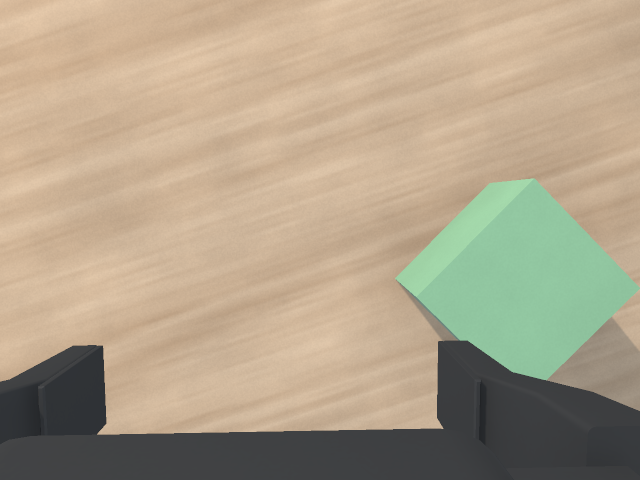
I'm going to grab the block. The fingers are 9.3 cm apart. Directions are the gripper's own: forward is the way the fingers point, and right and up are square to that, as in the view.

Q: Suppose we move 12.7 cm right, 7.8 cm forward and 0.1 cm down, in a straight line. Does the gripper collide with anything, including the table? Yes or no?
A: Yes

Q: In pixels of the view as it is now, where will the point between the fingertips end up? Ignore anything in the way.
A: [565, 313]
